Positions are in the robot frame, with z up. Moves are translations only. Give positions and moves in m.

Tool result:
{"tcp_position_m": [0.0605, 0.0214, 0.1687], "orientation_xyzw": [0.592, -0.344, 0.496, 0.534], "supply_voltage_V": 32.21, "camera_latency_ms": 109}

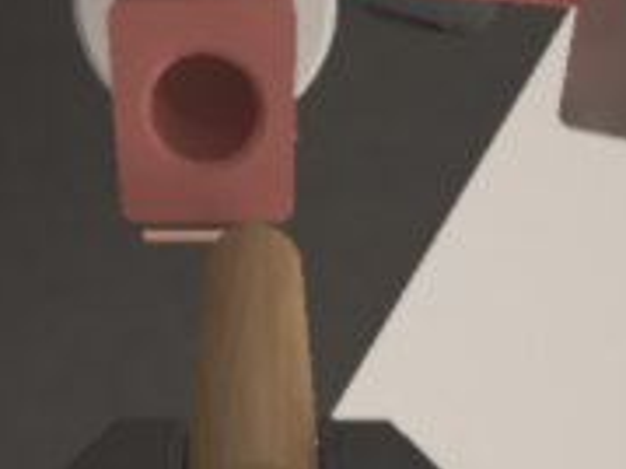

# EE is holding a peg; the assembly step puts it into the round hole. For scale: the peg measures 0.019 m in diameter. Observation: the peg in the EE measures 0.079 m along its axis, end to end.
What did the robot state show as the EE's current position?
[0.0605, 0.0214, 0.1687]
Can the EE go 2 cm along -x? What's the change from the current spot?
[-0.0200, 0.0000, 0.0000]
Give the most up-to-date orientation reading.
[0.592, -0.344, 0.496, 0.534]
